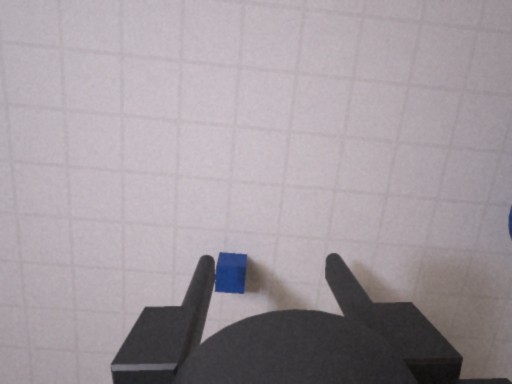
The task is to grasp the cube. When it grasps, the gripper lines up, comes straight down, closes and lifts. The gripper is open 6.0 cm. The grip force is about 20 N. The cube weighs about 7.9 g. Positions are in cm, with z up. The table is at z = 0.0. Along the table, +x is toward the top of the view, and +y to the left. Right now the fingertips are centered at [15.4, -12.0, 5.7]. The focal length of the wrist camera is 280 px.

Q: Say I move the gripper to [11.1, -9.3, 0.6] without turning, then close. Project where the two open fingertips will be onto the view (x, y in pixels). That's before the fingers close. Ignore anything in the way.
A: [188, 289] and [268, 287]

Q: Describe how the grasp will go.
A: It slips out as the fingers close.
